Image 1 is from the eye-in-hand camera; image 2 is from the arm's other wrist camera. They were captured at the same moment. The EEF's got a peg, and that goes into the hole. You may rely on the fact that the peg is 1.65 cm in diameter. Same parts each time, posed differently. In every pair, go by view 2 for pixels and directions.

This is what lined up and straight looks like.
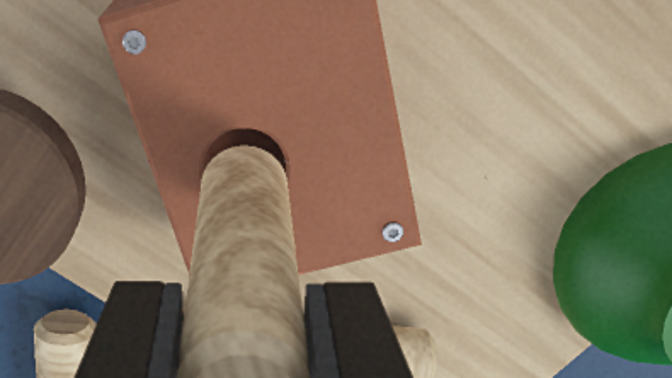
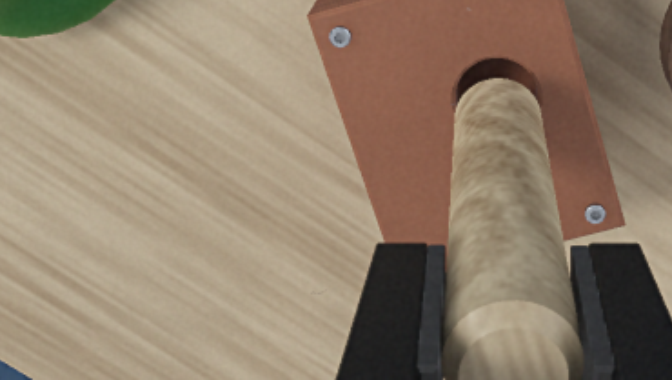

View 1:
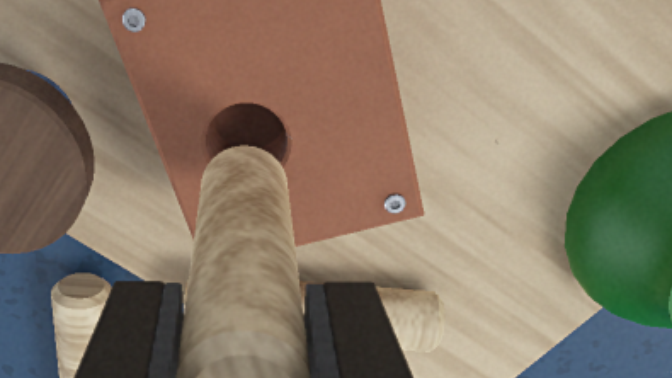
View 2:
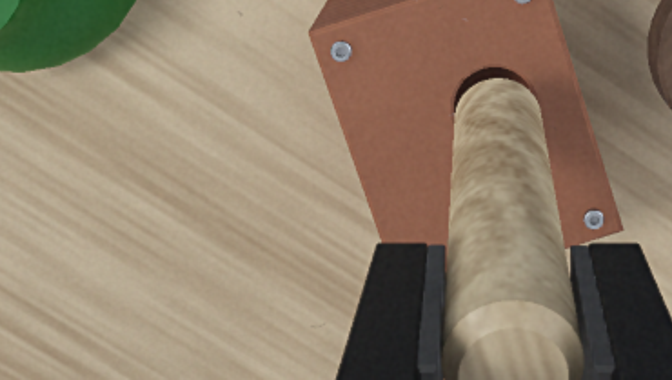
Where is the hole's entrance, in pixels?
[494, 107]

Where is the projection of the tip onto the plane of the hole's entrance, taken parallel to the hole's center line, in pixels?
[493, 93]
